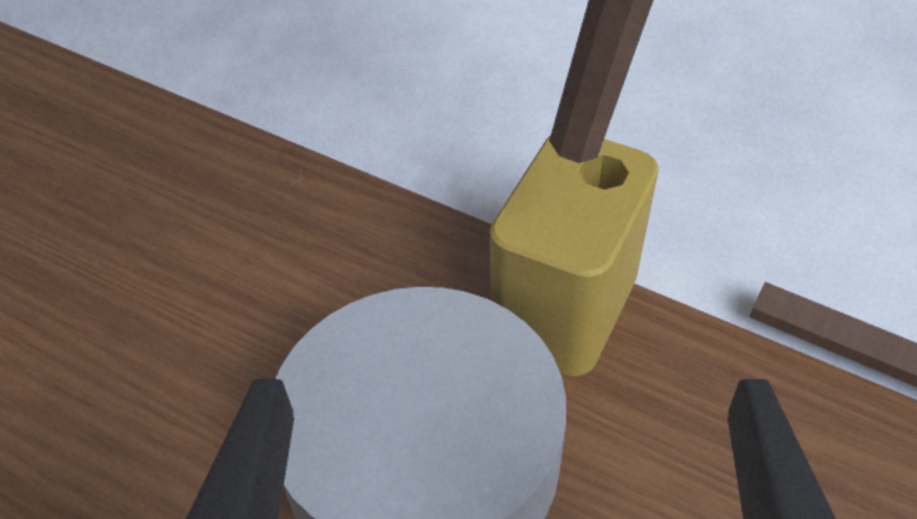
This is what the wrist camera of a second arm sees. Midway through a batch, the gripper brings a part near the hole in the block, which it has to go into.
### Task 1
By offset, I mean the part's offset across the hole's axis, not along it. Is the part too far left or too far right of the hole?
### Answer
left
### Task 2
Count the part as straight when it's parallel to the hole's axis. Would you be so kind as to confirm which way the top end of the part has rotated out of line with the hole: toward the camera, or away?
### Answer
Toward
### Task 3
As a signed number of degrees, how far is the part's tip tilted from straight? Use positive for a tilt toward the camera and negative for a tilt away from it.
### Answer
-5°
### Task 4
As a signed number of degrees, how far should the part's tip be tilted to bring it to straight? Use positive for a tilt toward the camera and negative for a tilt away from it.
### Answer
+5°
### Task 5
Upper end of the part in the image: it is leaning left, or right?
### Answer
right
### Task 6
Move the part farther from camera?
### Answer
Yes
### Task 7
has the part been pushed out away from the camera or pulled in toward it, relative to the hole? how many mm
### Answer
pulled in toward the camera, 21.8 mm
